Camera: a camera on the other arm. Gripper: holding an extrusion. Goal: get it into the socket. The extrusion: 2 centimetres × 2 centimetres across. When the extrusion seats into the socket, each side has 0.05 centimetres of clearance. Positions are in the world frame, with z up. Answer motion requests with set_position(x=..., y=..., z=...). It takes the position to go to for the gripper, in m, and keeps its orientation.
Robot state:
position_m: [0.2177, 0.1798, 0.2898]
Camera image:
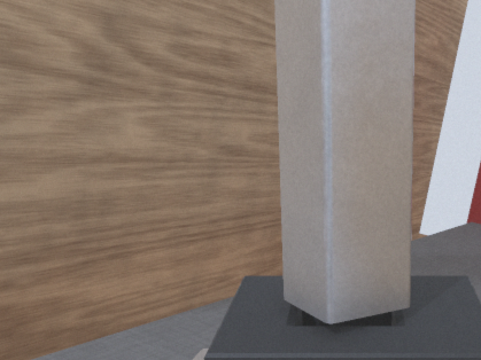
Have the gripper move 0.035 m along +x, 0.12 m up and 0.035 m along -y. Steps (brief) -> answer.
Now at [0.2177, 0.1798, 0.2898]
Move by [0.0350, -0.0350, 0.1200]
x: 0.2177 + 0.0350 = 0.2527
y: 0.1798 - 0.0350 = 0.1448
z: 0.2898 + 0.1200 = 0.4098
Final answer: set_position(x=0.2527, y=0.1448, z=0.4098)
